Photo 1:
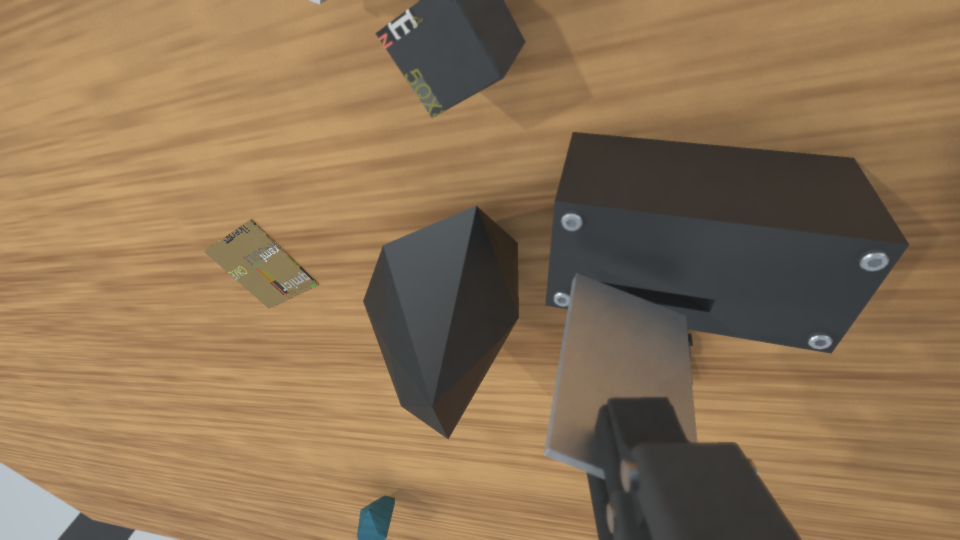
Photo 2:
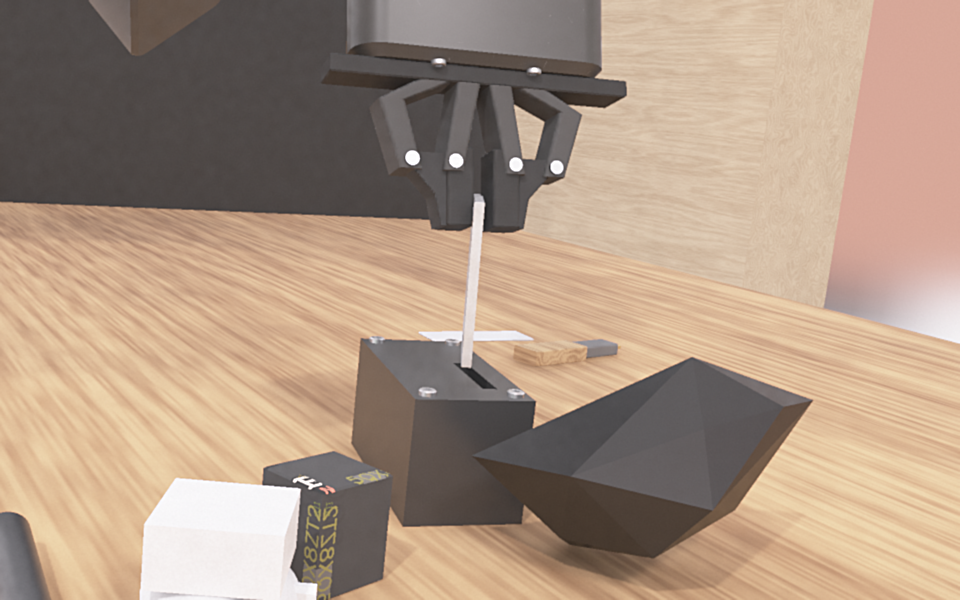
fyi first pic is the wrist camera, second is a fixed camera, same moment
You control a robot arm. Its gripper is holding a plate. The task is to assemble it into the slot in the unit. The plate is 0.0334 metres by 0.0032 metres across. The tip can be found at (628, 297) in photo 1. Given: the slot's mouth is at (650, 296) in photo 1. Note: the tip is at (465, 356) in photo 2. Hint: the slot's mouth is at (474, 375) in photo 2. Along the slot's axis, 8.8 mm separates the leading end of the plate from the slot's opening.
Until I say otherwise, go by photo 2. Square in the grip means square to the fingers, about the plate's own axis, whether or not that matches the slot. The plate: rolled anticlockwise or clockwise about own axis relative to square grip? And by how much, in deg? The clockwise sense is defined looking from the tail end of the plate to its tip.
17 degrees clockwise
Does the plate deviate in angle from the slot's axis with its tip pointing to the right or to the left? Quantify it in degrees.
1 degree right
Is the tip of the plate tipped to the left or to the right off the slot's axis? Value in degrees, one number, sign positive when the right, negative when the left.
1
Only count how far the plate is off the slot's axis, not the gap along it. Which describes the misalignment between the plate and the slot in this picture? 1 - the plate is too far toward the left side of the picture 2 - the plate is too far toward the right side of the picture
1
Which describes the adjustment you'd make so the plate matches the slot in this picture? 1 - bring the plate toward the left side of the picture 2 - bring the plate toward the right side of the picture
2
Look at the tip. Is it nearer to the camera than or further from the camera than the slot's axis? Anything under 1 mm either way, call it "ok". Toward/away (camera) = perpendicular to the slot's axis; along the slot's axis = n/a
nearer
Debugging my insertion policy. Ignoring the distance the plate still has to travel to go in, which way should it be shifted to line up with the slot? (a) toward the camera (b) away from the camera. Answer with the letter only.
b
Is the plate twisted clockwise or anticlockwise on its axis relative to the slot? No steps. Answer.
clockwise
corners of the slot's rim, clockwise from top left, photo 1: (592, 280), (715, 299), (709, 312), (590, 293)
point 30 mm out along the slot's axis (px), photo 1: (650, 375)
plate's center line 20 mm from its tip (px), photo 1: (627, 350)
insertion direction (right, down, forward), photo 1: [0.25, -0.64, 0.73]
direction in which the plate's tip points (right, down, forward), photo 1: [0.25, -0.62, 0.74]
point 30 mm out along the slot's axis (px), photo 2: (483, 293)
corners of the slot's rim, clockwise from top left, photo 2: (452, 363), (466, 363), (497, 389), (482, 388)
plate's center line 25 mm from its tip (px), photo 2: (471, 286)
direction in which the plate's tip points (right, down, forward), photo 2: [-0.08, 0.98, 0.17]
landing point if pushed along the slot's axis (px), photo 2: (463, 380)
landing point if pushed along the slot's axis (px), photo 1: (629, 277)
